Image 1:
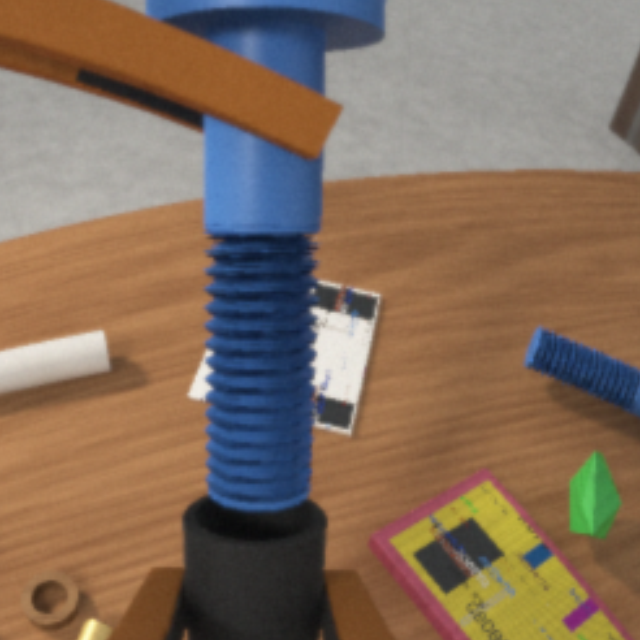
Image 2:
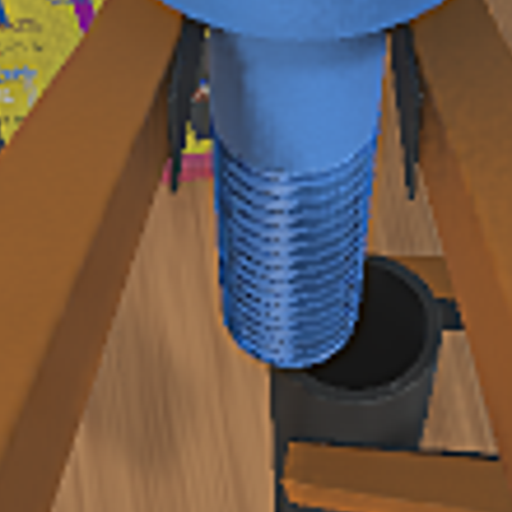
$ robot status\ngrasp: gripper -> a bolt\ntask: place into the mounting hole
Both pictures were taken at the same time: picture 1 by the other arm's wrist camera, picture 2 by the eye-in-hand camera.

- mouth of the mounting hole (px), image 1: (255, 514)
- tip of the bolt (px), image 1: (258, 491)
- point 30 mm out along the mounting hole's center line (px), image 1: (257, 344)
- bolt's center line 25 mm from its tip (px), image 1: (260, 360)
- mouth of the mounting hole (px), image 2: (355, 324)
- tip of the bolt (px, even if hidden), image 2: (289, 310)
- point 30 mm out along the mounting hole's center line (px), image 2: (363, 211)
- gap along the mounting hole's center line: 0.3 mm
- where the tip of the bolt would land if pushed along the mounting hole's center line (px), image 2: (289, 311)
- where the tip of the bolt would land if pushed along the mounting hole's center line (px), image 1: (258, 492)
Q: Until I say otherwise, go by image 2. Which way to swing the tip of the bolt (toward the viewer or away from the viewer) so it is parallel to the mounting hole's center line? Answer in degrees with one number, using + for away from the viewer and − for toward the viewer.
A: 0
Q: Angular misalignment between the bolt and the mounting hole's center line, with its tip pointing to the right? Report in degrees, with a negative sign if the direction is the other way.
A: -1
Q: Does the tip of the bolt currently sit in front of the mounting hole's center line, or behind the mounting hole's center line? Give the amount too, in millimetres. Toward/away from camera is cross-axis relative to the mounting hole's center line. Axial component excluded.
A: behind, 2.0 mm
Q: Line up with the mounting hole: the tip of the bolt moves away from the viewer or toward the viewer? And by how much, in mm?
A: toward, 2.0 mm
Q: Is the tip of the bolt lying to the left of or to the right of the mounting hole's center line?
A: left
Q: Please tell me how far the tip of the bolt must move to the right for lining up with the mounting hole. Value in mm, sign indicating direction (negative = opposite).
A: 9.5
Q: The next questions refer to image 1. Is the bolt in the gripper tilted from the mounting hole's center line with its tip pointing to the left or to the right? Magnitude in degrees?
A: 0 degrees
